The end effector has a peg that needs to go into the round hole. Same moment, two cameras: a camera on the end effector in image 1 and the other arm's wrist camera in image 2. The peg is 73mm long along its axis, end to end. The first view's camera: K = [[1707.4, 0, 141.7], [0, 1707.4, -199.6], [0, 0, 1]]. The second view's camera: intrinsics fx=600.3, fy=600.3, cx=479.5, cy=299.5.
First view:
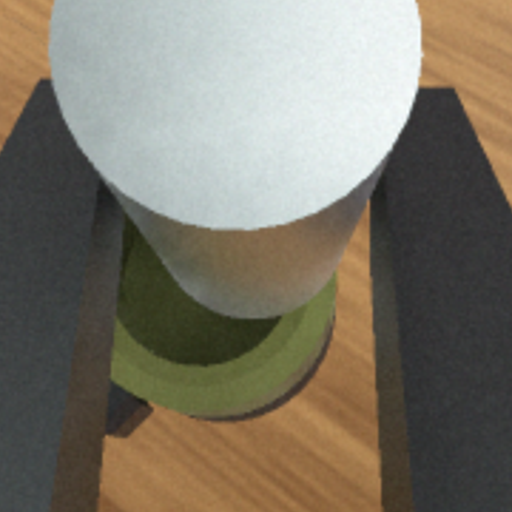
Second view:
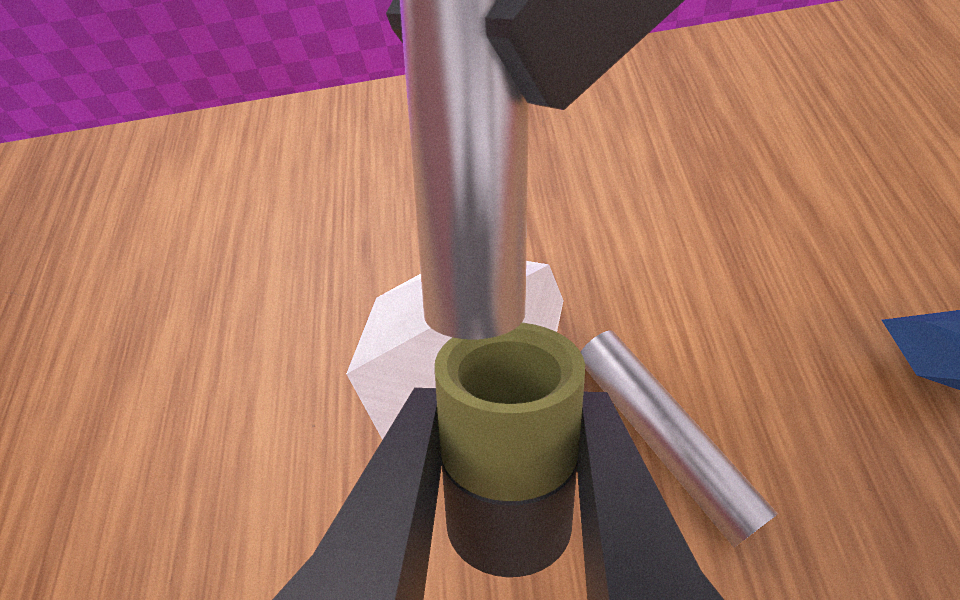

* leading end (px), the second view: [474, 312]
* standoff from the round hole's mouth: 8.4 mm
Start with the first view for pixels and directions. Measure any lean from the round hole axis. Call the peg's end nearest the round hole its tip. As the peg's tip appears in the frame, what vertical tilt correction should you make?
Tip tilted down
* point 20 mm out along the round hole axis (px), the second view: [509, 251]
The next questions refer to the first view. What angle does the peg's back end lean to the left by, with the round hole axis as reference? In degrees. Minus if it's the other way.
-2
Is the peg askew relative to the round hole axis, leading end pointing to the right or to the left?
left
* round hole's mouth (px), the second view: [509, 362]
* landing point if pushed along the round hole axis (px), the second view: [476, 355]
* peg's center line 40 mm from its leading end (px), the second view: [466, 35]
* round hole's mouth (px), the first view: [197, 264]
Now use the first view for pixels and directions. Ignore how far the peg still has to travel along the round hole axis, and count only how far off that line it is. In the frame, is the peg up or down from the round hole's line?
It's up from the line in the frame.
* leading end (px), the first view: [251, 219]
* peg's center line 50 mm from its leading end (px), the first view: [242, 124]
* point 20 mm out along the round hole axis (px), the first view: [178, 234]
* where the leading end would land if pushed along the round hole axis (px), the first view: [255, 232]
